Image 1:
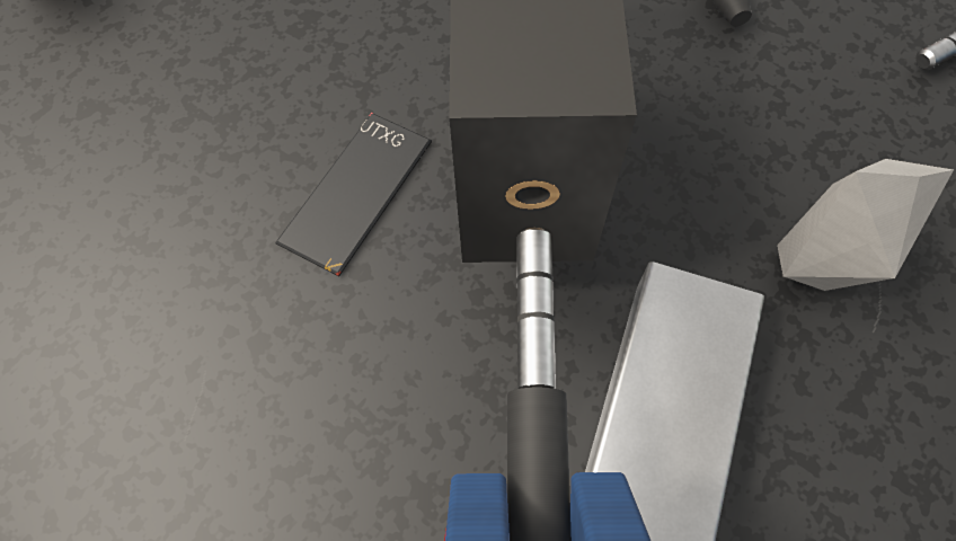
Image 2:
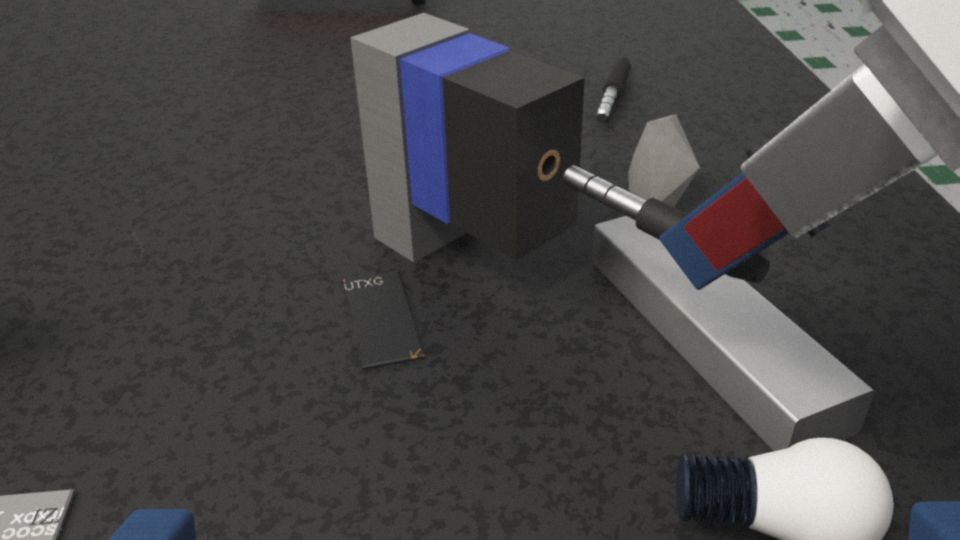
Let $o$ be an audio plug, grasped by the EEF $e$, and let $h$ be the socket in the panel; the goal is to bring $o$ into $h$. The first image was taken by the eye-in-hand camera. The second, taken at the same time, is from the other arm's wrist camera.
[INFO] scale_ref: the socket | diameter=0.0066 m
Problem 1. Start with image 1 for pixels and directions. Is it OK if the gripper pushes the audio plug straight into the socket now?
Yes. It's lined up and straight, so push it straight in.
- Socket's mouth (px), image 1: [532, 195]
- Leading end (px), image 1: [534, 232]
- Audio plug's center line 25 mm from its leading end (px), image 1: [536, 365]
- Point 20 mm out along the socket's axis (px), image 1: [537, 293]
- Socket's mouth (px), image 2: [548, 165]
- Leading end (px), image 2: [568, 174]
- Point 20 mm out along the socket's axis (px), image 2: [599, 188]
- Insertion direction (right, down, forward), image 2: [-0.69, -0.41, 0.59]
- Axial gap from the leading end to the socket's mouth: 7.9 mm
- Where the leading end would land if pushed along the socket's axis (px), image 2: [548, 165]
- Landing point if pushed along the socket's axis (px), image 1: [532, 195]
